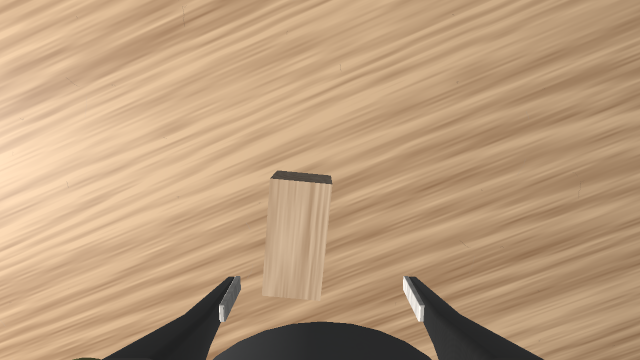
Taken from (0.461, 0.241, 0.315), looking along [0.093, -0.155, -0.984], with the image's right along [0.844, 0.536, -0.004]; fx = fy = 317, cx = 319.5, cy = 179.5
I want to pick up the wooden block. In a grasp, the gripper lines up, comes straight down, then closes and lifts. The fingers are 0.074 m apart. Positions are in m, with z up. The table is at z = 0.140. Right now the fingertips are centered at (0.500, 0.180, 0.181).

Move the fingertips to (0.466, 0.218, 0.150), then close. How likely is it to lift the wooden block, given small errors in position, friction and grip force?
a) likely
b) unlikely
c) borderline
b

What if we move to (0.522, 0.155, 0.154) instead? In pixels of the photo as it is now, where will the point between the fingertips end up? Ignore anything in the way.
(330, 313)
